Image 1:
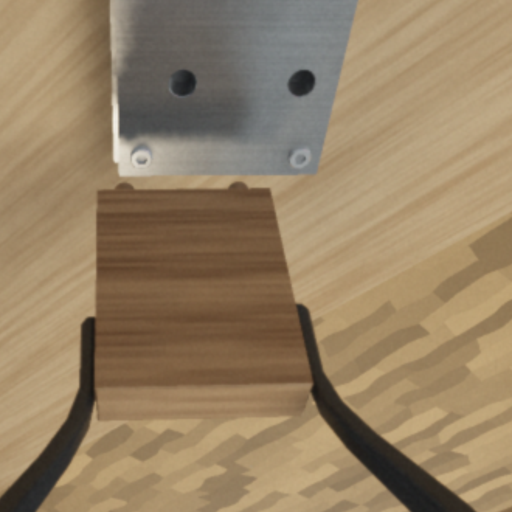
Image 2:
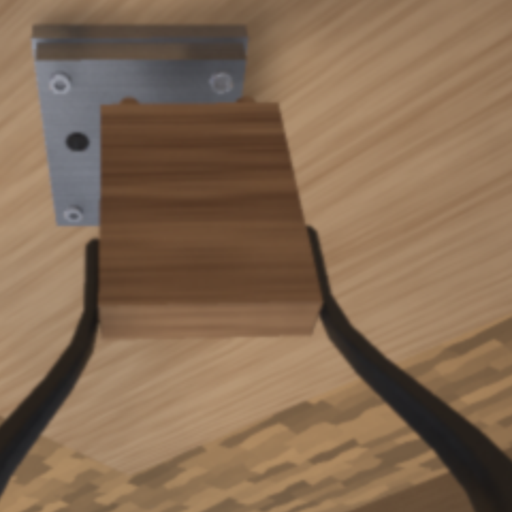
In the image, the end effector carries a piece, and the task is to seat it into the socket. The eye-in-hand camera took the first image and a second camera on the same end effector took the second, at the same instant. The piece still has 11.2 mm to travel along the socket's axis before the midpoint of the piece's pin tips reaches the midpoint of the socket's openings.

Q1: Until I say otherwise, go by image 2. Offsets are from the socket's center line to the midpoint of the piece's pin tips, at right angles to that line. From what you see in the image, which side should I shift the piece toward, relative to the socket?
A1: The left
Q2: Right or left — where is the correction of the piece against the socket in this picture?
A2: Left
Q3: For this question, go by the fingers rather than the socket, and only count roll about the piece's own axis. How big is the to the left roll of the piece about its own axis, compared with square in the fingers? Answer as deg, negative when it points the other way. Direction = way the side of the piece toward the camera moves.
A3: -4
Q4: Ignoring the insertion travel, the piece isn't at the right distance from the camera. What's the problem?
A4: It's too close to the camera.
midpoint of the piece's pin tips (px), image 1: (181, 189)
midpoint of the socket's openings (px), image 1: (242, 83)
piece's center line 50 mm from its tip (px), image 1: (196, 346)
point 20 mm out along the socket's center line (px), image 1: (253, 134)
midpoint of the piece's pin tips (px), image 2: (187, 103)
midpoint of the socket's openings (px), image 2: (129, 142)
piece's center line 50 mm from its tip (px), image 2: (203, 264)
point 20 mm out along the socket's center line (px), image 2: (130, 194)
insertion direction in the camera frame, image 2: [-0.04, -0.82, 0.57]
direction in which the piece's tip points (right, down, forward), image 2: [-0.04, -0.82, 0.57]
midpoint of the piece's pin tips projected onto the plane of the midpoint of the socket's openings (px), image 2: (184, 75)
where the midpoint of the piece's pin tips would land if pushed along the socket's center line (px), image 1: (178, 161)
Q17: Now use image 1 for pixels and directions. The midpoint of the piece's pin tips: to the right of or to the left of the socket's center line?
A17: left
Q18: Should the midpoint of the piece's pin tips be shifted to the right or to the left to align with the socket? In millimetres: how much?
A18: right, 17.5 mm
